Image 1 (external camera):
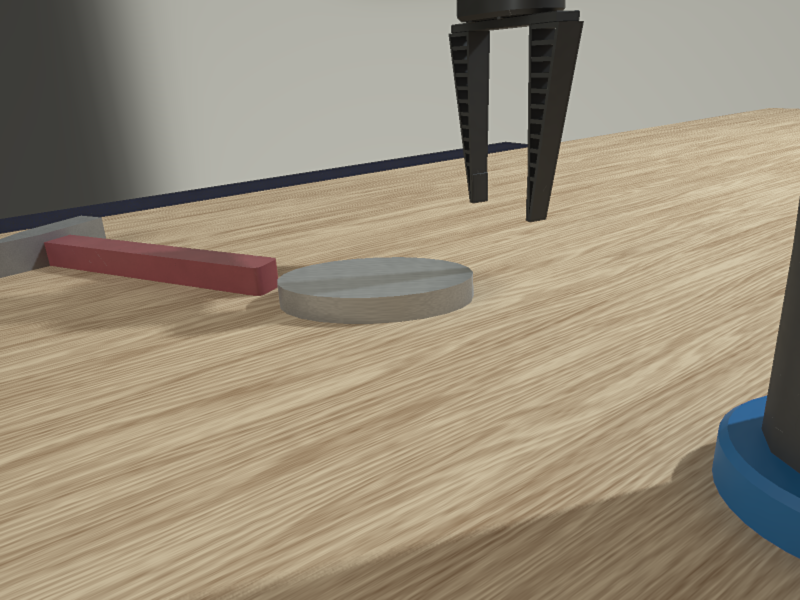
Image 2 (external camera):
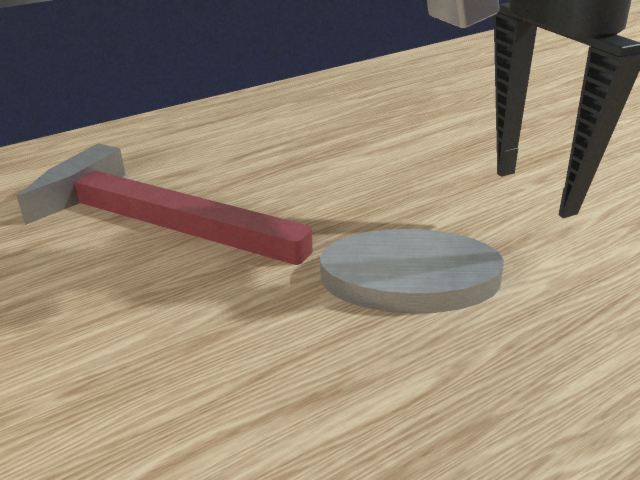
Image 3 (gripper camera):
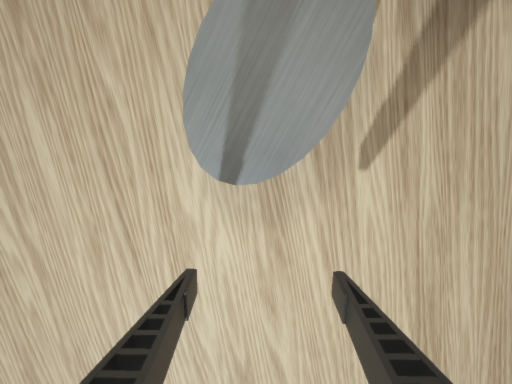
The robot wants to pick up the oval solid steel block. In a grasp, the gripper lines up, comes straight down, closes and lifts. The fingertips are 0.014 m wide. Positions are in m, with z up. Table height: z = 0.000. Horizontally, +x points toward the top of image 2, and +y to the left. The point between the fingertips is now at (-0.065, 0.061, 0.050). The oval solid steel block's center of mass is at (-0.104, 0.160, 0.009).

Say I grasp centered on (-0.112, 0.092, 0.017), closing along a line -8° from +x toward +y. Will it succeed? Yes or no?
No
